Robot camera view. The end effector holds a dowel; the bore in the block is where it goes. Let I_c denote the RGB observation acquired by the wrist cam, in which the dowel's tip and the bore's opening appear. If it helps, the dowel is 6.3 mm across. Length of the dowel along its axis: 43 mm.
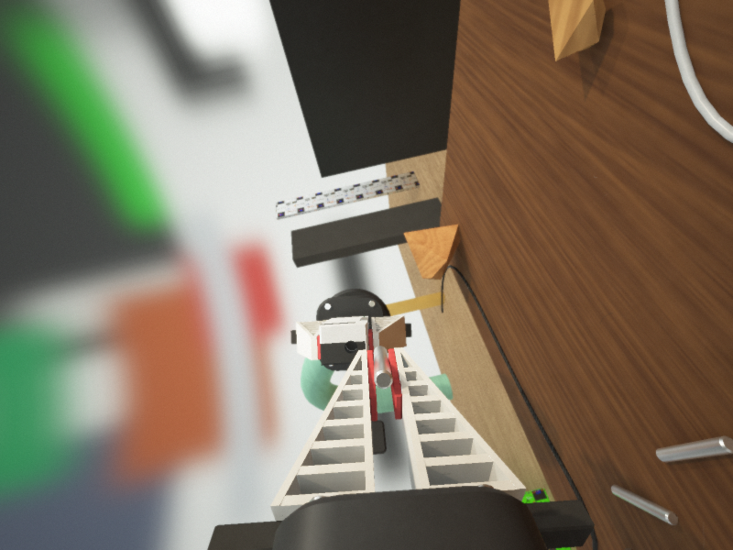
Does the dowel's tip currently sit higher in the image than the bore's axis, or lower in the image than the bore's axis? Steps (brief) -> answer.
Tip at [380, 352], bore at [350, 347]
Gap along the axis ≈ 20.3 mm
Pushed straight in, it lands at [379, 345]
Its miss has a component of 1.8 px toward the top of the picture
Scale that way ≈ 1.88 px/mm
Offset = 1.8 / 1.88 = 1.0 mm
Answer: higher
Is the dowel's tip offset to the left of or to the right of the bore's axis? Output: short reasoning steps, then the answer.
Tip at [380, 352], bore at [350, 347]
Gap along the axis ≈ 20.3 mm
Pushed straight in, it lands at [379, 345]
Its miss has a component of 28.2 px to the right
Scale that way ≈ 1.85 px/mm
Offset = 28.2 / 1.85 = 15.2 mm
Answer: right
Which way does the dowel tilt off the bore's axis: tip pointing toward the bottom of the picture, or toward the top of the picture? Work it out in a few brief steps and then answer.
Tip at [380, 352]
30 mm back along its center line: [382, 369]
If it were straight, that would be at [382, 366]
The difference has a component of 3.1 px toward the bottom of the picture
At about 2.71 px/mm, that's 3.1 / 2.71 = 1.1 mm
Its rear end leans asin(1.1 / 30) = 2° that way, so its tip points toward the top of the picture
Answer: up
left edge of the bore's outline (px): [344, 347]
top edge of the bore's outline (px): [350, 340]
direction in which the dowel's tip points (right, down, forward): [0.02, 0.03, 1.00]
